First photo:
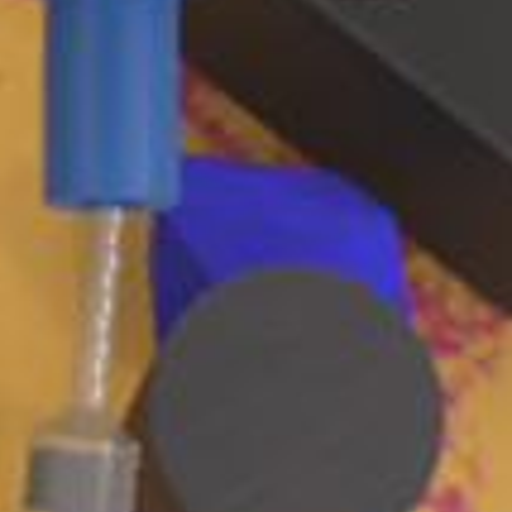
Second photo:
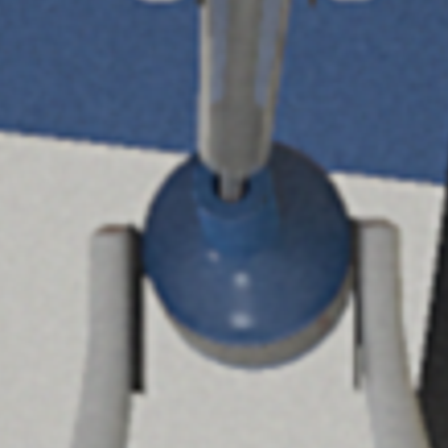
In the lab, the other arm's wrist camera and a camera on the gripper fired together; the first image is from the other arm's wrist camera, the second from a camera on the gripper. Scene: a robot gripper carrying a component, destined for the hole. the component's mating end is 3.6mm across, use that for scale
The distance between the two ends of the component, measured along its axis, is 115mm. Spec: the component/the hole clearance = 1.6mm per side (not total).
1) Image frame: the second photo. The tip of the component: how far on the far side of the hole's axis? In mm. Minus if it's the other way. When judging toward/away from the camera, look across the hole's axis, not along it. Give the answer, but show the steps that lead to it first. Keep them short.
The second photo: tip at (230,194), hole at (231,183)
The first photo: tip at (110,206), hole at (110,205)
Let g be the gap along the axis, d the offset away from the second photo's camera, and s the offset to the right in the second photo
s ≈ -0.5 mm
In the second photo it looks -1.7 mm out along the axis: 0.35 g + 0.94 d = -1.7
In the first photo it looks 0.1 mm out along the axis: 0.99 g + 0.12 d + 0.03 s = 0.1
Solving: g = 0.4 mm, d = -1.9 mm
So: -1.9
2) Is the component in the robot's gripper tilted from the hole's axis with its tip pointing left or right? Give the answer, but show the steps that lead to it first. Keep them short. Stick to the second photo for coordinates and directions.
Tip at (230,194)
50 mm back along its center line: (240,70)
If it were straight, that would be at (197,72)
The difference has a component of 42.2 px right
At about 7.36 px/mm, that's 42.2 / 7.36 = 5.7 mm
Its rear end leans asin(5.7 / 50) = 7° that way, so its tip points left
So: Left
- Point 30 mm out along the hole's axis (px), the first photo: (110,510)
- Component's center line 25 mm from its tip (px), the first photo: (79,460)
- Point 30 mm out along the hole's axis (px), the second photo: (212,115)
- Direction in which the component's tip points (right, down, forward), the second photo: [-0.03, 0.26, 0.97]
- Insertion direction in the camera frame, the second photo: [0.09, 0.25, 0.96]
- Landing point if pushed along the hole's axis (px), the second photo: (231,194)
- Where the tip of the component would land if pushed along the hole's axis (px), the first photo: (110,202)
